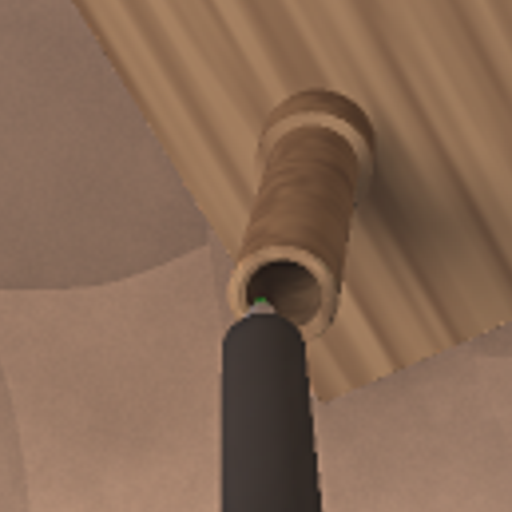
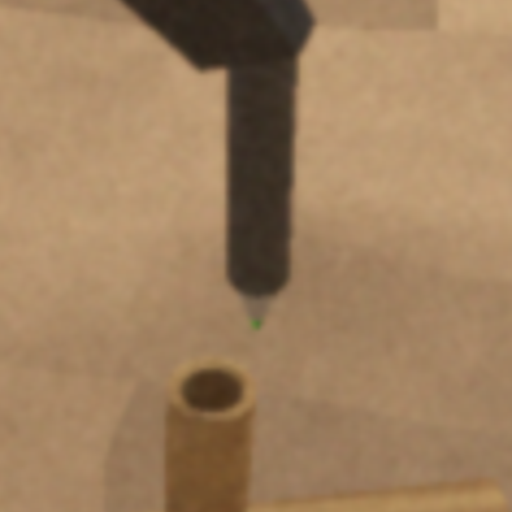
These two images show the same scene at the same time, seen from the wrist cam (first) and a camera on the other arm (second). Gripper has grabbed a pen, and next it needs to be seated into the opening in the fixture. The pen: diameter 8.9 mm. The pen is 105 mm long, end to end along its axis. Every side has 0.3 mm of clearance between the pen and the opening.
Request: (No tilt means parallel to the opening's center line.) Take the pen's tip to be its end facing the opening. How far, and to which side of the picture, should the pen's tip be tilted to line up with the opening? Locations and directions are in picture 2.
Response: 2.0° to the left

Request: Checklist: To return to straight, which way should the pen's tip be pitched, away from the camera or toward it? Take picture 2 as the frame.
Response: The tip should be pitched 7.5° toward the camera.

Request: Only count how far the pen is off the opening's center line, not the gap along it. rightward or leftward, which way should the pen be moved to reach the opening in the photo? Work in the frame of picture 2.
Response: leftward
